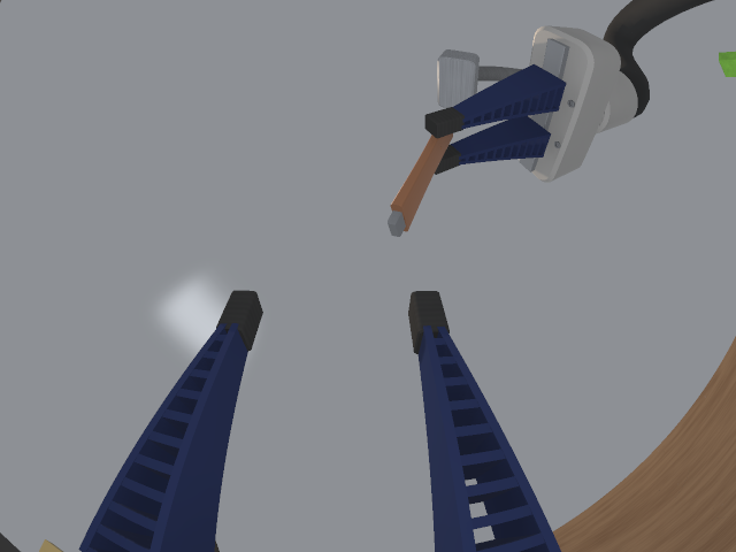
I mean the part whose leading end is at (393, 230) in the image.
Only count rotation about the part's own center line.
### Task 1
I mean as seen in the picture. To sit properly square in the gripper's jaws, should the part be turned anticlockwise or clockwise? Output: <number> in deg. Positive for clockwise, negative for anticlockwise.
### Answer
9
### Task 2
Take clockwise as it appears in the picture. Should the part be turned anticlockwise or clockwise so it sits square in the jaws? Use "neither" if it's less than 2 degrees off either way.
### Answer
Clockwise
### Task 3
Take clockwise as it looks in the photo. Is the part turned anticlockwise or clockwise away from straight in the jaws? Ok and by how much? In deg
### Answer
9 degrees anticlockwise
